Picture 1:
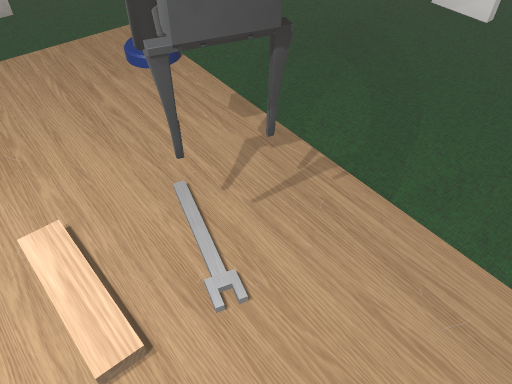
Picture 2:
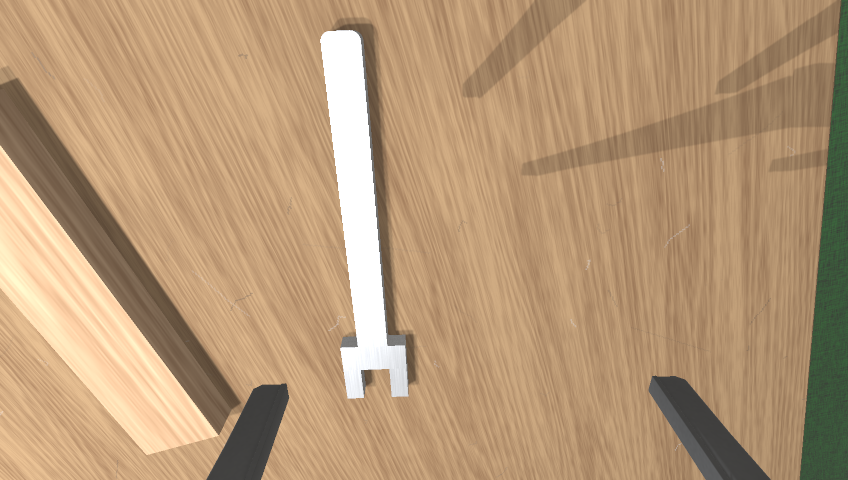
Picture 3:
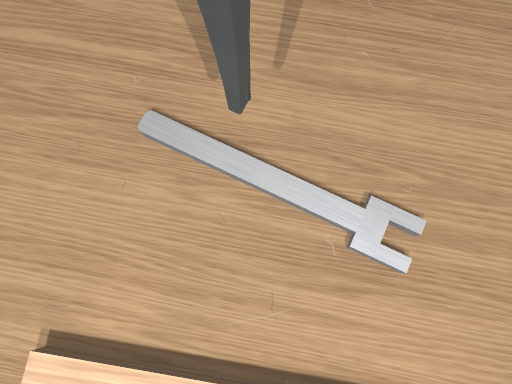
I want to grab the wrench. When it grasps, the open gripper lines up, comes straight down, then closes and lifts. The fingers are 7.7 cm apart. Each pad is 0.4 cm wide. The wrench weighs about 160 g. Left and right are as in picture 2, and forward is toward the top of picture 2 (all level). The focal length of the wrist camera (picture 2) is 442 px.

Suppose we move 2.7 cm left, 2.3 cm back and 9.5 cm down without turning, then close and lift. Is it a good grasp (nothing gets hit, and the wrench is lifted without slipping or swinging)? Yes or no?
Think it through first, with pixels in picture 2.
Open fingertips: (289, 268) and (468, 265)
Their height above the table: 0.5 cm
Way in: clear.
The fingers overlap it by 0.3 cm from their tips.
Width at the pads: 1.3 cm
Once gripped, the pads press on it head-on.
Weight: about 160 g
Center of mass: (365, 260), 0.3 cm horizontally from the middle of where it's gripped
The pads can hold that.
Answer: Yes
